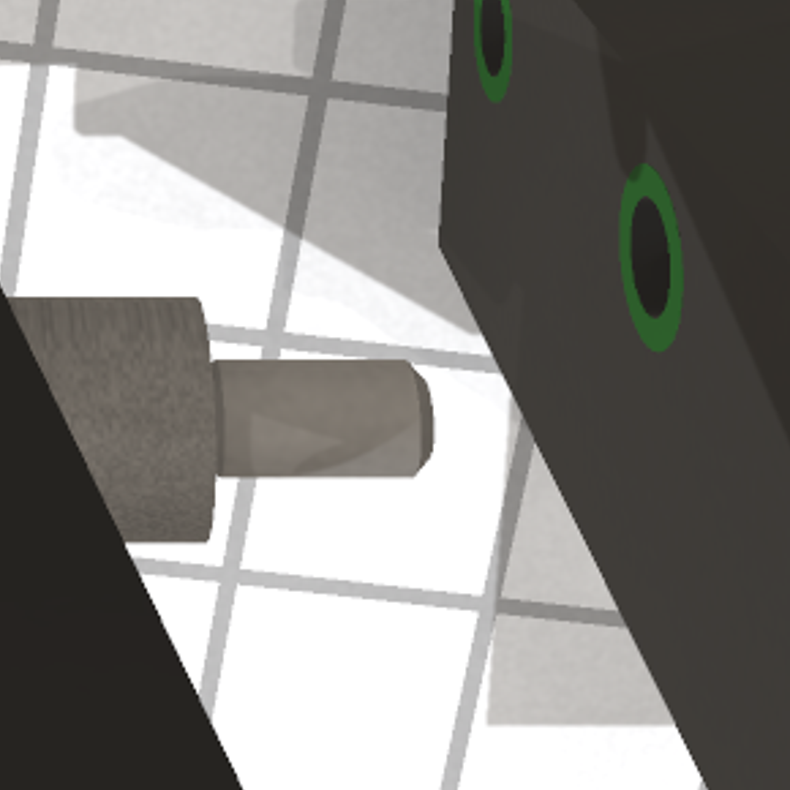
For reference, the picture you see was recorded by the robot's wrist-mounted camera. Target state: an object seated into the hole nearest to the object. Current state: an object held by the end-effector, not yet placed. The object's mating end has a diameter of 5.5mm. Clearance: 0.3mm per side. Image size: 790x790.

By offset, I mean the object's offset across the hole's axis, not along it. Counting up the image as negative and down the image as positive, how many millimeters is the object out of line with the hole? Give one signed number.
+8 mm

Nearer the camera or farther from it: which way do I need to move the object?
Farther from it.

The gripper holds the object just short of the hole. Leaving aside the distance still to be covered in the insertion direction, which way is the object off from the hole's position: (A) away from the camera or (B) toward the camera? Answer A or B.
B

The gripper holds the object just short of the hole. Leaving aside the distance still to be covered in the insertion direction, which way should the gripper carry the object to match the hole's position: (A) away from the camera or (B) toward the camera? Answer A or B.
A
